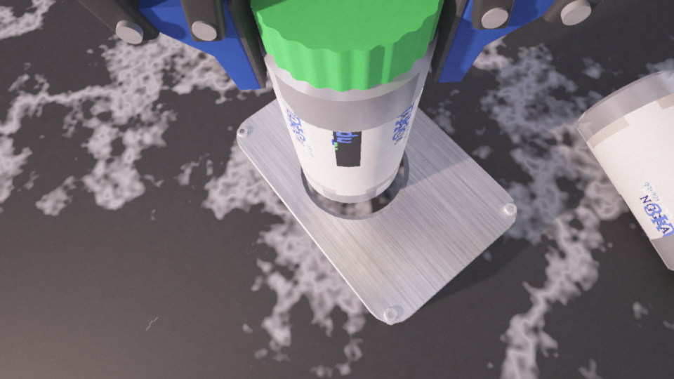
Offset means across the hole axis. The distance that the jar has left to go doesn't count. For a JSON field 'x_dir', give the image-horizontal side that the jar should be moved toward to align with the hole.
right
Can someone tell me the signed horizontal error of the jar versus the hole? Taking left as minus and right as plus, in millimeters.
-1.9 mm
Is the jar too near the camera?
No
